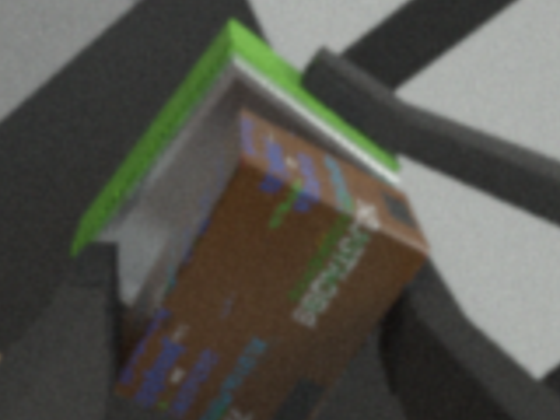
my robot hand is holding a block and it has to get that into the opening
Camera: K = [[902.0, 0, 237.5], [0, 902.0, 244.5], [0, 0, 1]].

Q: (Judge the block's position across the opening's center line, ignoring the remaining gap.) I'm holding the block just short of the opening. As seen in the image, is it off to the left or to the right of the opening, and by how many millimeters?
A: To the right, 6 mm
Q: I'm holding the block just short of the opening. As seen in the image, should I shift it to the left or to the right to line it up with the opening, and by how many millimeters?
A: To the left, 6 mm
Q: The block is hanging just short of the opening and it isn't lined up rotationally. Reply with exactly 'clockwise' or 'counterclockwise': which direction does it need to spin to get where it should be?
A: clockwise
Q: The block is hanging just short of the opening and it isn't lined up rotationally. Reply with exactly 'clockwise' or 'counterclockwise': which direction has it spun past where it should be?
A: counterclockwise
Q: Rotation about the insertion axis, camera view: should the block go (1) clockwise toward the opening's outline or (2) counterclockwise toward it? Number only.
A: 1
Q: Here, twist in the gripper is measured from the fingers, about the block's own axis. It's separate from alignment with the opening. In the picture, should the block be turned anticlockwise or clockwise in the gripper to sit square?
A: anticlockwise
